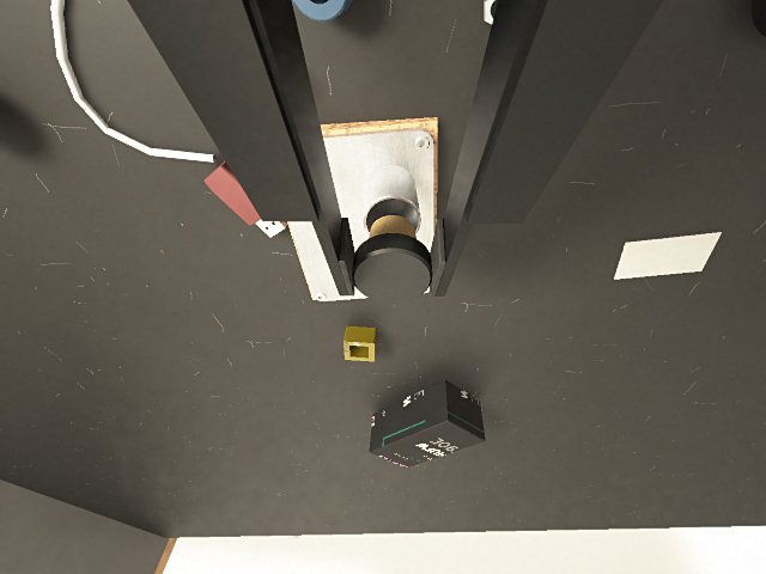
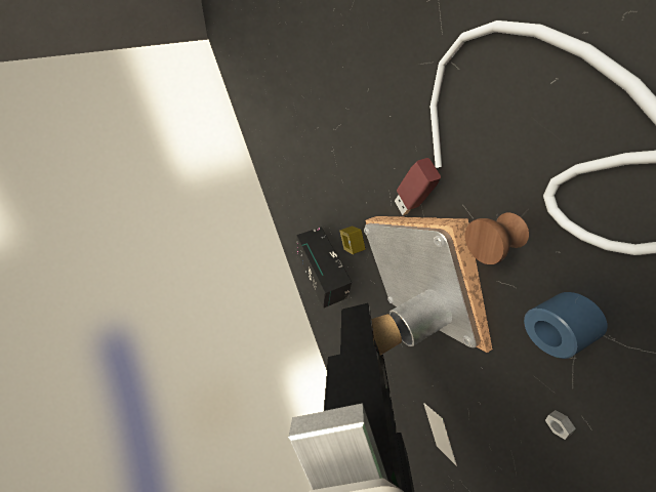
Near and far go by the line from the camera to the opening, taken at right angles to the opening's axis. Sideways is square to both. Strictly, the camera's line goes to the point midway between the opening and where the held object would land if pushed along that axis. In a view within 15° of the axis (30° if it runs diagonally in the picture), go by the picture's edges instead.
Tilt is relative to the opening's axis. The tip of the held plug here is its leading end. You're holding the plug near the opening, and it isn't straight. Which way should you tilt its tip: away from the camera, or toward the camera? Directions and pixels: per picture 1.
away
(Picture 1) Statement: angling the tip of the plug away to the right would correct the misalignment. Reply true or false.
false
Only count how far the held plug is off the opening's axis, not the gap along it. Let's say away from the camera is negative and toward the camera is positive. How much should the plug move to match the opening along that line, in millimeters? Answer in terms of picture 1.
+4 mm
